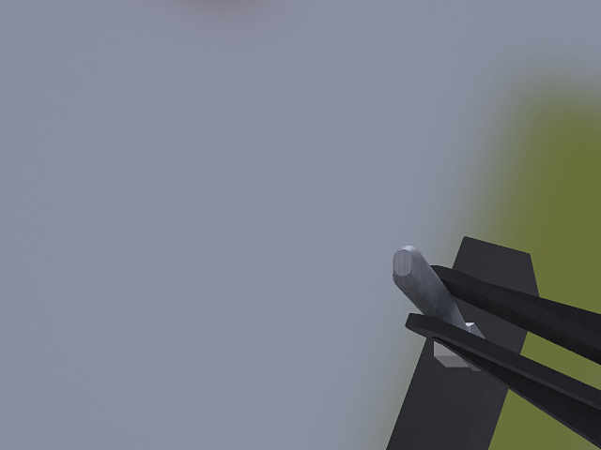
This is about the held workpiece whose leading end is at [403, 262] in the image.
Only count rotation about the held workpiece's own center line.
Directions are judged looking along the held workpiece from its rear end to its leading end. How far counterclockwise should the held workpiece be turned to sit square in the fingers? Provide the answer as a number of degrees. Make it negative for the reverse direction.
18
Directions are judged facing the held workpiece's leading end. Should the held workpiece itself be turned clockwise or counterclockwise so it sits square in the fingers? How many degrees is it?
clockwise, 18 deg
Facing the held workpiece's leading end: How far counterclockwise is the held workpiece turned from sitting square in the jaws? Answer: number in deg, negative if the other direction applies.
18
